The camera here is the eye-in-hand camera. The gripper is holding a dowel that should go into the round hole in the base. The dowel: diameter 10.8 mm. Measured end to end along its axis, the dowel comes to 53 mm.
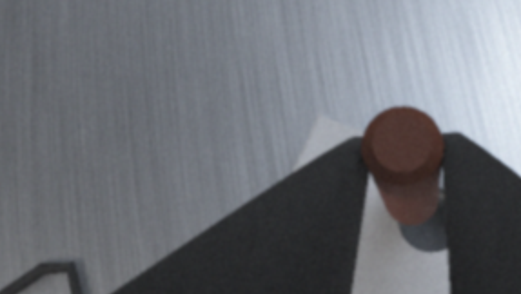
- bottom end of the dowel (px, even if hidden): (411, 199)
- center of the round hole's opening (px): (431, 219)
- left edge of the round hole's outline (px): (397, 219)
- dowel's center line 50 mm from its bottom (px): (402, 147)
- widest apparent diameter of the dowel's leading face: 38 px
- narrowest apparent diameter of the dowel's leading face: 37 px
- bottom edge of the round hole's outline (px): (431, 252)
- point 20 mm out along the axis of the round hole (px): (430, 202)
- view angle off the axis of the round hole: 8.4°
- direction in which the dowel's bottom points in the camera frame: [0.00, 0.32, 0.95]
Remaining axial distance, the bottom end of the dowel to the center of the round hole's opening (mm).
Can't tell exactly when looking along the axis: probably 0 to 12 mm. A side view would help.
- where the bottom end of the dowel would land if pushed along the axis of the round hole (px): (411, 201)
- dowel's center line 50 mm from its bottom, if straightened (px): (397, 134)
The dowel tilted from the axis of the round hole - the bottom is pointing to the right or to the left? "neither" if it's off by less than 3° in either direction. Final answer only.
neither
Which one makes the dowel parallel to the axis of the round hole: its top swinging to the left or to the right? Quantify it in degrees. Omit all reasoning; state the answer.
left, 0.9°
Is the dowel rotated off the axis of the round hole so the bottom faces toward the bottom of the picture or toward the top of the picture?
up
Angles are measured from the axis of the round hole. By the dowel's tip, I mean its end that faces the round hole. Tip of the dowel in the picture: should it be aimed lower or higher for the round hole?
lower
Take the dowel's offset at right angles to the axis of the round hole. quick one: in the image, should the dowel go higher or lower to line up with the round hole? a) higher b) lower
b
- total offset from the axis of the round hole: 5.5 mm
